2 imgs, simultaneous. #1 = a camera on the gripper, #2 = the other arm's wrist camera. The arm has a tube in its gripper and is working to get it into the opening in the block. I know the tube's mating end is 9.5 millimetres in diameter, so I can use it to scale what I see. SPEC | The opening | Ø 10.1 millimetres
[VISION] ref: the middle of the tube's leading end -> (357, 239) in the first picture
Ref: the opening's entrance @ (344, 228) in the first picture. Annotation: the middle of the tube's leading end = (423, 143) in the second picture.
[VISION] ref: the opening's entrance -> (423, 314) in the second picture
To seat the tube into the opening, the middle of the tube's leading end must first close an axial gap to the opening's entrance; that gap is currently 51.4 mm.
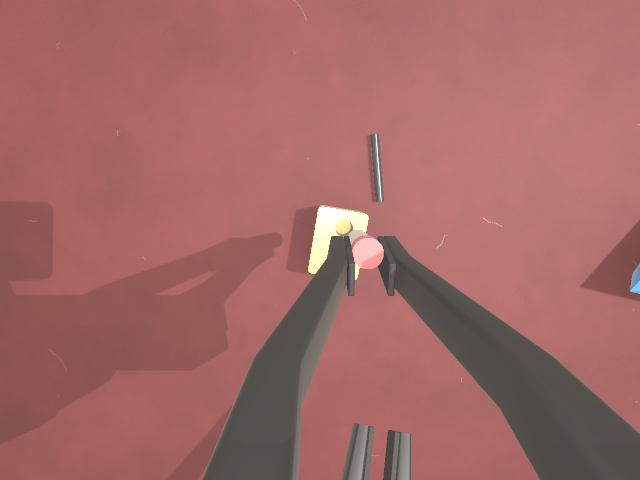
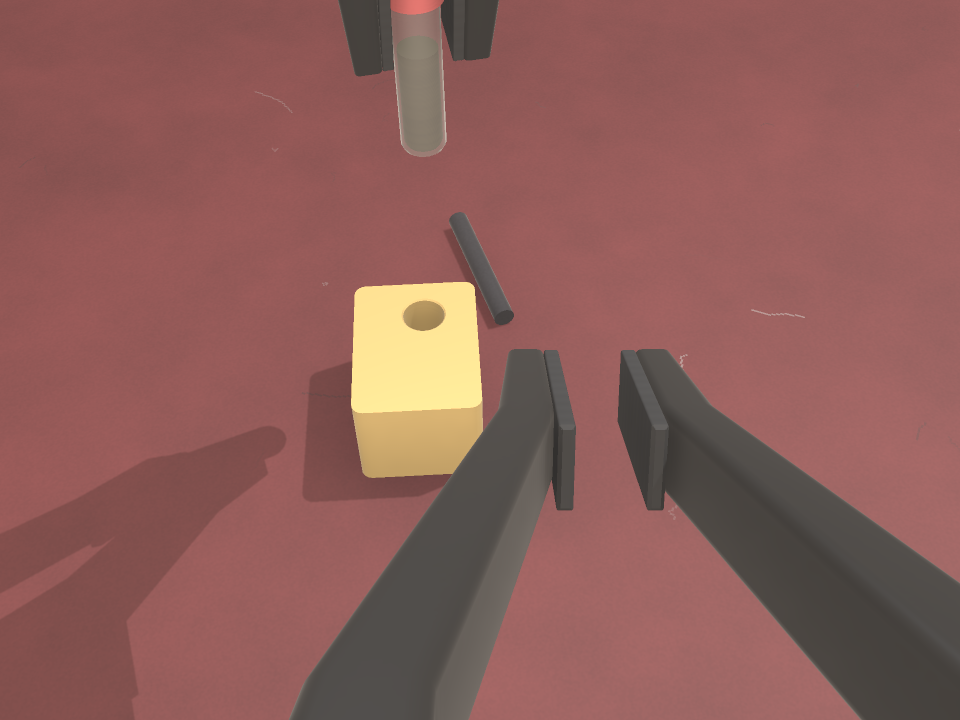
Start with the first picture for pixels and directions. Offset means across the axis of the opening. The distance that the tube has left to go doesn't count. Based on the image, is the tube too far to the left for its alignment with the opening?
No
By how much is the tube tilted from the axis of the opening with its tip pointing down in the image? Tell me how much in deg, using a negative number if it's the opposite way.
-0.1
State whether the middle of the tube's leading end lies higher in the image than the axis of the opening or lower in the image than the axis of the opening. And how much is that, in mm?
0.2 mm lower
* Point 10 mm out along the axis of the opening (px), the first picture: (345, 230)
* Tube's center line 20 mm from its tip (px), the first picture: (361, 245)
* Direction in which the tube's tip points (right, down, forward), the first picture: [0.00, -0.12, 0.99]
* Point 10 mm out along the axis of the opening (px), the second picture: (421, 285)
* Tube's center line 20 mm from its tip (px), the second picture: (418, 61)
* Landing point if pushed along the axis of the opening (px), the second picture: (435, 312)
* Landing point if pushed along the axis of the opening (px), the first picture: (349, 228)
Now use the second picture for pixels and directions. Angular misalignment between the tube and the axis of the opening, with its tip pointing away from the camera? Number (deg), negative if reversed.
0.1
